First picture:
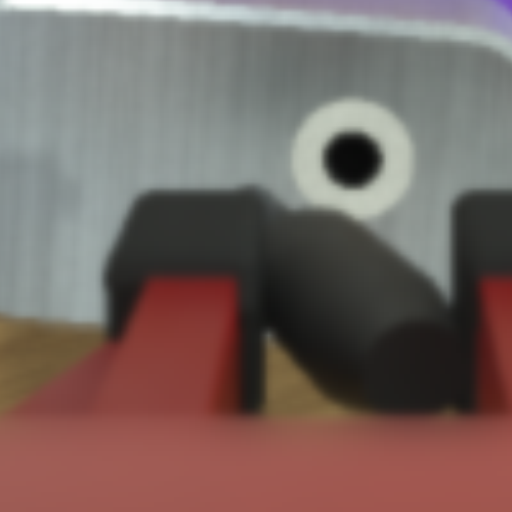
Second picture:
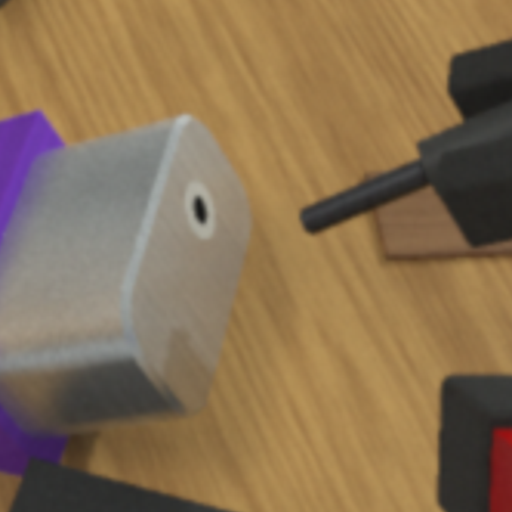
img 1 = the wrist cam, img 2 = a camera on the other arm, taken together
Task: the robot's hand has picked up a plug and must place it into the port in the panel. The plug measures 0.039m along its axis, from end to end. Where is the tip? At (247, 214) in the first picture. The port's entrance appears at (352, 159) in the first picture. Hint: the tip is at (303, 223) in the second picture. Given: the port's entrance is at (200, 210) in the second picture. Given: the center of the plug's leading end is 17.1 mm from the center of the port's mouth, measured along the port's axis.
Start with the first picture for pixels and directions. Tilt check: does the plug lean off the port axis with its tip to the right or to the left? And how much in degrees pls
Left, 14°

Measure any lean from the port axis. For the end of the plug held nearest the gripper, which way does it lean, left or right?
right

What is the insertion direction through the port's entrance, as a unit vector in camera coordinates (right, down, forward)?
[0.00, -0.16, 0.99]

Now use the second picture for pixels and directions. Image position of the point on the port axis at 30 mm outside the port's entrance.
(397, 165)

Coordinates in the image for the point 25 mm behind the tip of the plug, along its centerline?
(480, 148)

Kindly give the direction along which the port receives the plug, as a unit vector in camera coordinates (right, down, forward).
[-0.84, 0.16, 0.53]

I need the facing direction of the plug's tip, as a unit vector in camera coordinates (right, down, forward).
[-0.85, 0.36, 0.38]

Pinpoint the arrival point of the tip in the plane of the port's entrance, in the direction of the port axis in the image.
(193, 247)

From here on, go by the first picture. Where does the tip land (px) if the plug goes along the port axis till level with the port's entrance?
(258, 162)

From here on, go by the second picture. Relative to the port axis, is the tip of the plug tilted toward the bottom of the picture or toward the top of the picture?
Down

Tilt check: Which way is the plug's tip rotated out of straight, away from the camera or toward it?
The tip is rotated 10° toward the camera.

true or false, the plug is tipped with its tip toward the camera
true

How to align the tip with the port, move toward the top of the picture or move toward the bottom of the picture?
Up

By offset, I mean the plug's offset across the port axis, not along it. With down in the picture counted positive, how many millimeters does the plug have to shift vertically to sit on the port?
-4.8 mm
